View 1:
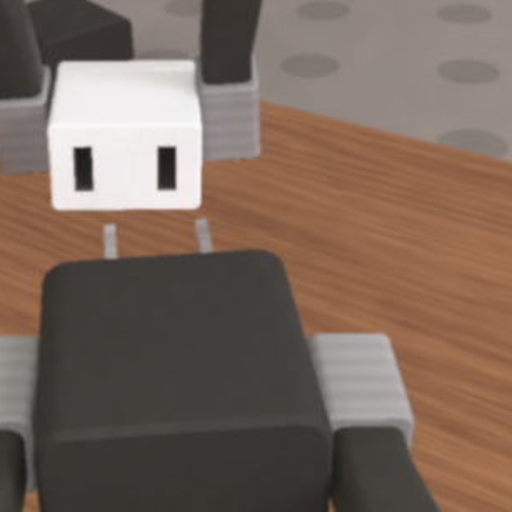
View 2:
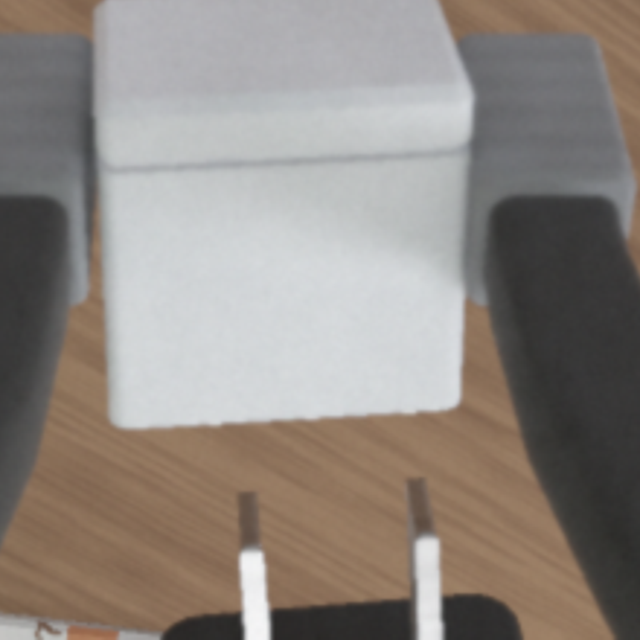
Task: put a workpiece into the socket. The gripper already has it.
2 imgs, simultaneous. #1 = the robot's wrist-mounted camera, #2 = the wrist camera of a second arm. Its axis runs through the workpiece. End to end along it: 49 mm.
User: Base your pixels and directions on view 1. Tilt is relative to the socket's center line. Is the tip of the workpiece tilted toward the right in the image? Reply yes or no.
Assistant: no

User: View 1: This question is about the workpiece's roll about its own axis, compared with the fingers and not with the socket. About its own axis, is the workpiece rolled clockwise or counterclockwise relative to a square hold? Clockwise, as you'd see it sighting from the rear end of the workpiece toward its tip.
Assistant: Counterclockwise

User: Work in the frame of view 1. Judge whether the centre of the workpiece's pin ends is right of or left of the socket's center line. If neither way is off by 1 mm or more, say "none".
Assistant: Right

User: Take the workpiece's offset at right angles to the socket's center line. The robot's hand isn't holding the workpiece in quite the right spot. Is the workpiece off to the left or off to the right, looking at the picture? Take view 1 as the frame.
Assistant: It's off to the right.

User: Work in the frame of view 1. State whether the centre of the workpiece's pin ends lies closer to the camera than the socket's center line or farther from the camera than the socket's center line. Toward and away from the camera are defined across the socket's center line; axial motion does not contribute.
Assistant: Farther

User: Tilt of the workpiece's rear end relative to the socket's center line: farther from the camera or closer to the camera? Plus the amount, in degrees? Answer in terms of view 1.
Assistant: Closer, 0.1°

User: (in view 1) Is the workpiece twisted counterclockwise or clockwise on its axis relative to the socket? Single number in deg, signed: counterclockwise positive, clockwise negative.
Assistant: +1.9
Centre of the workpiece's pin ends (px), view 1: (155, 239)
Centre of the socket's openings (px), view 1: (125, 168)
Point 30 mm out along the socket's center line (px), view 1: (121, 283)
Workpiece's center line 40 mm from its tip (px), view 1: (179, 441)
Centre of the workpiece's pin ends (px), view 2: (335, 511)
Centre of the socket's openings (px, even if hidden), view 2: (275, 349)
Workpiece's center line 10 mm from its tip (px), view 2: (340, 614)
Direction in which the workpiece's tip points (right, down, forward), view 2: [-0.06, -0.92, -0.39]
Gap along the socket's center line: 1.66 cm
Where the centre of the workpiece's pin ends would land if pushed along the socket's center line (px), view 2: (337, 326)
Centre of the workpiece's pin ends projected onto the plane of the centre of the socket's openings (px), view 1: (154, 180)

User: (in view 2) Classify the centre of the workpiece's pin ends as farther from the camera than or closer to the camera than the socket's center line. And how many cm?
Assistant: Farther, 0.26 cm

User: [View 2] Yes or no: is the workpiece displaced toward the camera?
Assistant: No
